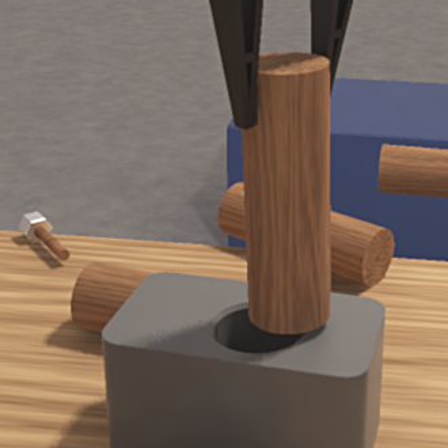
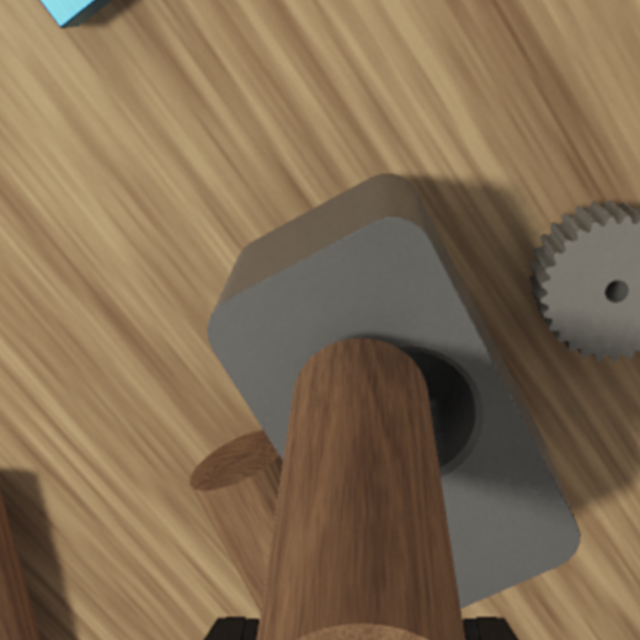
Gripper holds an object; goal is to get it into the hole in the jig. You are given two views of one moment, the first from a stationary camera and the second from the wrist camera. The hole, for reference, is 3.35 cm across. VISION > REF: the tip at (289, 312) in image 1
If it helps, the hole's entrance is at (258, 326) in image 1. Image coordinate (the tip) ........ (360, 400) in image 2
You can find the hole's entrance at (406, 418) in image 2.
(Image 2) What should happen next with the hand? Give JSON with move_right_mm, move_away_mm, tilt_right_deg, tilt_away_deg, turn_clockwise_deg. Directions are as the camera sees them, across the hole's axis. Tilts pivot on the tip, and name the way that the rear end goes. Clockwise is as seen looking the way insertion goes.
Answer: {"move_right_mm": 10.8, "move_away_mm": 6.9, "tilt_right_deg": 0, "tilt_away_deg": -2, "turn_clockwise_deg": 0}
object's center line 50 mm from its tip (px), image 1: (287, 192)
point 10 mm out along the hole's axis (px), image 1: (258, 303)
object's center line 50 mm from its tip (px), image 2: (360, 518)
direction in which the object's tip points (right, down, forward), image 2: [0.00, -0.43, 0.90]
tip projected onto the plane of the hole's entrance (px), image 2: (360, 394)
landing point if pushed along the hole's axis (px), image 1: (289, 320)
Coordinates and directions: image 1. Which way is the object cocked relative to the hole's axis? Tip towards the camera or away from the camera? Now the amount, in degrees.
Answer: towards, 1 deg
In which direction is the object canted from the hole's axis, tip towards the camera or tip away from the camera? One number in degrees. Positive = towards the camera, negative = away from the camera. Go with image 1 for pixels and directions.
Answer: 1
